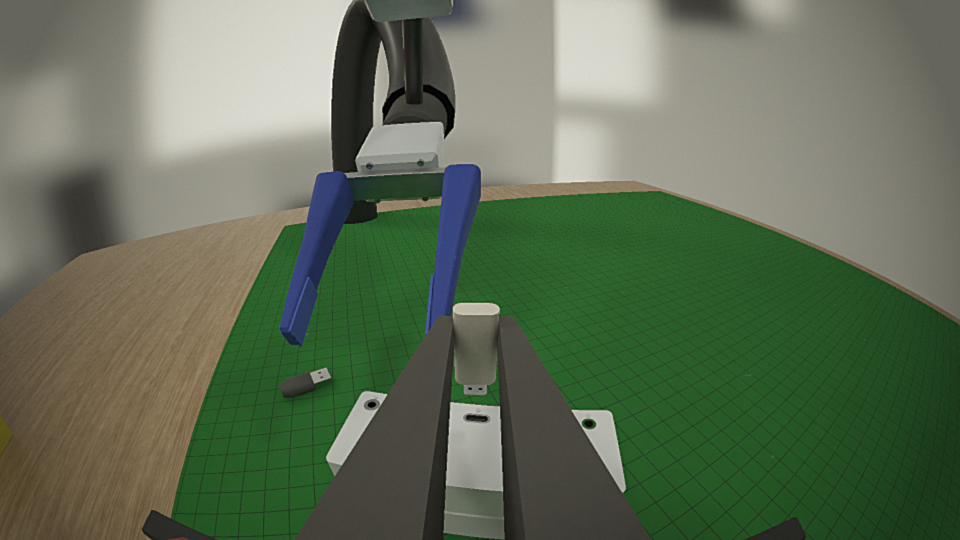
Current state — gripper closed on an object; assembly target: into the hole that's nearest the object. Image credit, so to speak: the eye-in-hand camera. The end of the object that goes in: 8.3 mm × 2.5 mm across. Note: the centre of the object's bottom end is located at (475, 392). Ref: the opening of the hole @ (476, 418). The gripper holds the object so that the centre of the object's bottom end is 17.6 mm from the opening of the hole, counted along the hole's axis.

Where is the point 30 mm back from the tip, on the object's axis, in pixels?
(476, 325)
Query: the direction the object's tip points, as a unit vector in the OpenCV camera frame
[-0.02, 0.90, 0.44]
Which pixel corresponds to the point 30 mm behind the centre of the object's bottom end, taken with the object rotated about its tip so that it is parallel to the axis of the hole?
(473, 322)
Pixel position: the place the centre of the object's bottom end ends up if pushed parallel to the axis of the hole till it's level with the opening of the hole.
(476, 424)
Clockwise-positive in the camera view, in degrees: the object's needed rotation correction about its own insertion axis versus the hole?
8°
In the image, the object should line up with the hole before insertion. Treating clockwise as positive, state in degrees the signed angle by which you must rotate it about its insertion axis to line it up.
+8°
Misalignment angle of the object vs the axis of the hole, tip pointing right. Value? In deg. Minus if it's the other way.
-1
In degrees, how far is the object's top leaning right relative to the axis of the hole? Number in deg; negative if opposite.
1
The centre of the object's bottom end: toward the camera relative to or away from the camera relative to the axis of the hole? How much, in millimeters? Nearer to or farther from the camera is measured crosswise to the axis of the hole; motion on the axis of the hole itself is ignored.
Toward, 3.6 mm
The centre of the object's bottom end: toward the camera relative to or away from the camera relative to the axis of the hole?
Toward
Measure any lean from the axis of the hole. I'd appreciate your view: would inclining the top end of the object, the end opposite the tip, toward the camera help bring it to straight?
No
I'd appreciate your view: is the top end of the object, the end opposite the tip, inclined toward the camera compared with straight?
Yes
